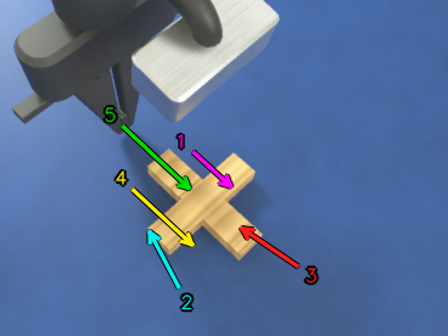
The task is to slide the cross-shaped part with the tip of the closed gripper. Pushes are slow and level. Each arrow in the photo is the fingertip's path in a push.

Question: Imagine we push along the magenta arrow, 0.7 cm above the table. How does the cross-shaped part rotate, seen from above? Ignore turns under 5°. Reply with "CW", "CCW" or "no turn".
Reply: CW
